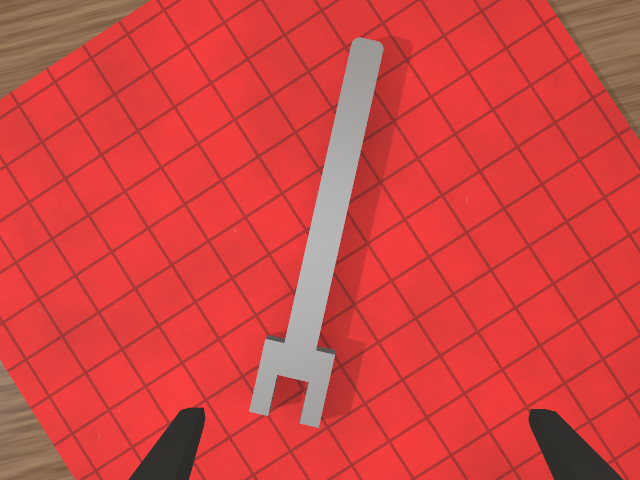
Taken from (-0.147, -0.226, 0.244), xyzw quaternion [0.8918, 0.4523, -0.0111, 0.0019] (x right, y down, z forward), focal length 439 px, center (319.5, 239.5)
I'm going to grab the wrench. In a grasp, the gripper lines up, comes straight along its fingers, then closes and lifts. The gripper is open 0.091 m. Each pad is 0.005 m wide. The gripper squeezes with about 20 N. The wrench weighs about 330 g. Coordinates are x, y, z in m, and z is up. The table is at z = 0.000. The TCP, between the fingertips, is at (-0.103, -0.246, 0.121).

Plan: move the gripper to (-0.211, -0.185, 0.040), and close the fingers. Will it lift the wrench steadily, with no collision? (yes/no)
no
